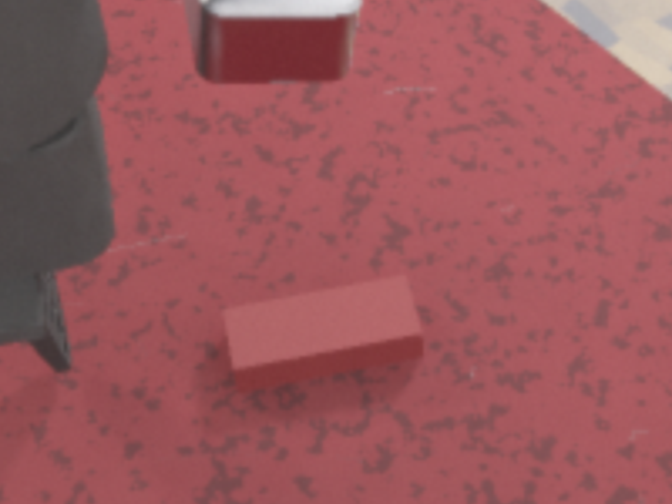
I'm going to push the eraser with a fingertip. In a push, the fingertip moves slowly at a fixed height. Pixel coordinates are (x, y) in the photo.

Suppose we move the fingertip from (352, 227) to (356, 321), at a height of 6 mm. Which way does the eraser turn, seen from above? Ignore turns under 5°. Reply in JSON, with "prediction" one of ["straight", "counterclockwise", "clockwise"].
{"prediction": "clockwise"}

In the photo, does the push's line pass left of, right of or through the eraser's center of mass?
Right of it

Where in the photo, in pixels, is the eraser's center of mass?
(322, 333)

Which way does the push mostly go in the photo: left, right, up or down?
down
